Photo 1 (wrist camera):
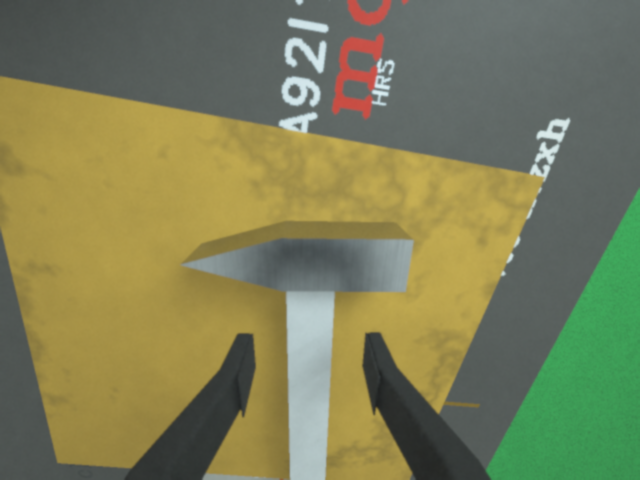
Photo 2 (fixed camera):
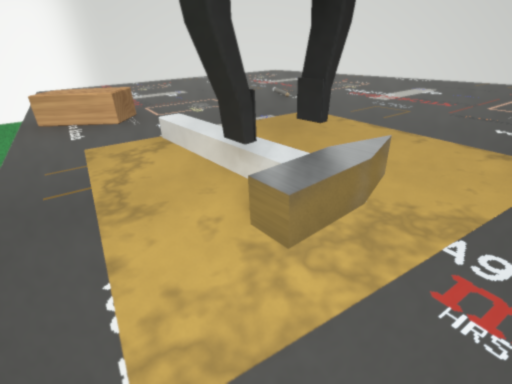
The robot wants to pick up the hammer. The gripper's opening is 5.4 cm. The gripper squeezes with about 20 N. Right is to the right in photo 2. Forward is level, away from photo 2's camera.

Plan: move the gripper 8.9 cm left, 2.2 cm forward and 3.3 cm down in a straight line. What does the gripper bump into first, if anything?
The hammer
